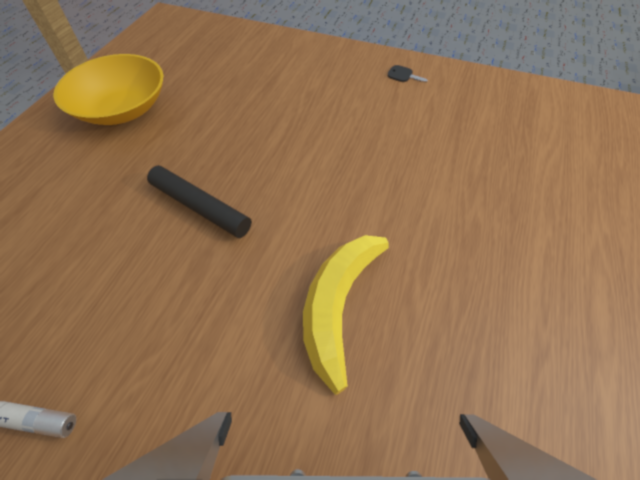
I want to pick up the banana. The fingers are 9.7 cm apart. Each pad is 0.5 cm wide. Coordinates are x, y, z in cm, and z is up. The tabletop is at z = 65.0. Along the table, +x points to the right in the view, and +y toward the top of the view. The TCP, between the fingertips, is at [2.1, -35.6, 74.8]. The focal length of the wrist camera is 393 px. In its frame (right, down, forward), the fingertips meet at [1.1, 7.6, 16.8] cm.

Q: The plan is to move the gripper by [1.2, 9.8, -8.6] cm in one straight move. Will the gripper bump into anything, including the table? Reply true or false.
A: false

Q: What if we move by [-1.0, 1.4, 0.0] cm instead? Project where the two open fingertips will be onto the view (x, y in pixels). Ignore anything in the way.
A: [213, 382] and [430, 383]

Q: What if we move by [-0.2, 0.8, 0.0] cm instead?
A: [230, 397] and [451, 399]

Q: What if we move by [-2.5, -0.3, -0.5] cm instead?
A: [177, 425] and [399, 427]

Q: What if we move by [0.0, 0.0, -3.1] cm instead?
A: [243, 428] and [440, 430]
